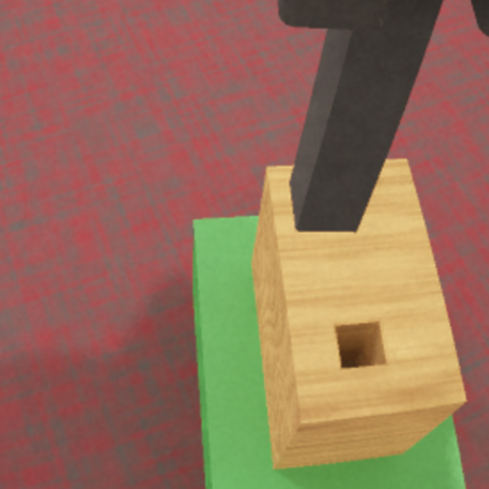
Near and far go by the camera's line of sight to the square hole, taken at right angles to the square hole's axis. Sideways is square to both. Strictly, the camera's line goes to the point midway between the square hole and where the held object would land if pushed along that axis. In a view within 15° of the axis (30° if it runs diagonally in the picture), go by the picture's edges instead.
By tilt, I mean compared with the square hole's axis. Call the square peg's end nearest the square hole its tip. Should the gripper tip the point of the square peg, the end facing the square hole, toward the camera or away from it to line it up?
Away from it
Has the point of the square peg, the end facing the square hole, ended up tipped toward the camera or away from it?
Toward the camera
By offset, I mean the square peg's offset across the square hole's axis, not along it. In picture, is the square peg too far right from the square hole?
No
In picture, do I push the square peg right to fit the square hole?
Yes
